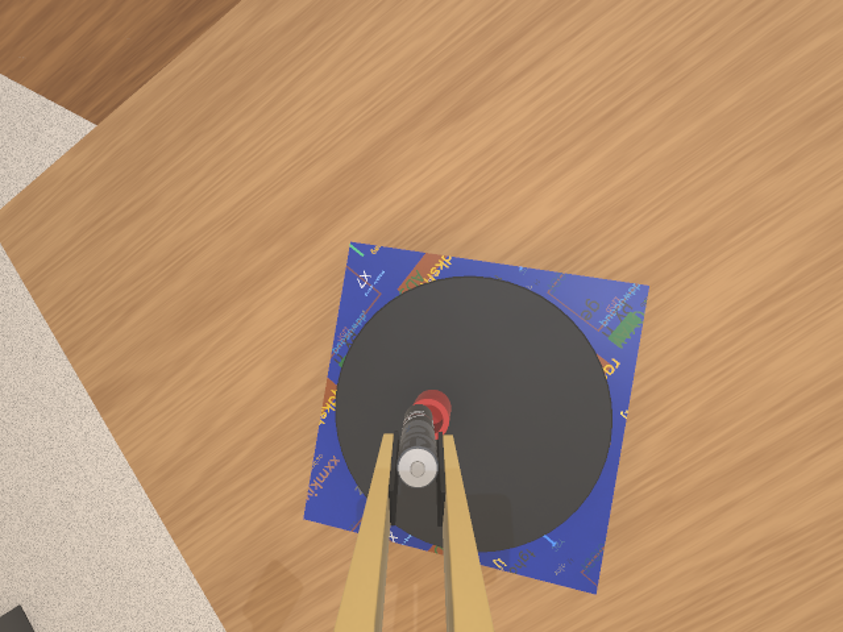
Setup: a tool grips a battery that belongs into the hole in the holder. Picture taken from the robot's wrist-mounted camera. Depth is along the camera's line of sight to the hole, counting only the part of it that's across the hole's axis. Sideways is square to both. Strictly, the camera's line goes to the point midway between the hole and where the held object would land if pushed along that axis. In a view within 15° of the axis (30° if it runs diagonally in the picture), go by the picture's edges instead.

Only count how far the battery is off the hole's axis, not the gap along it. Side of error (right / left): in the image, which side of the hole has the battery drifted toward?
Left

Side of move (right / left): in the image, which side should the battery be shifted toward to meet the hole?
Right

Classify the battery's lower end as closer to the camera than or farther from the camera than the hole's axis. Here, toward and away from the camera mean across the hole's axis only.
closer
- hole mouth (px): [428, 419]
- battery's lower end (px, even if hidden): [418, 417]
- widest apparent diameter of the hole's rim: 31 px
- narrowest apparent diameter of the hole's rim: 30 px
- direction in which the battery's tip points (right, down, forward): [0.00, 0.01, 1.00]
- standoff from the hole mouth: 10.0 mm
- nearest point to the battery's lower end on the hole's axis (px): [425, 427]
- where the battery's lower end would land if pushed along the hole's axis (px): [421, 410]
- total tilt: 7 degrees
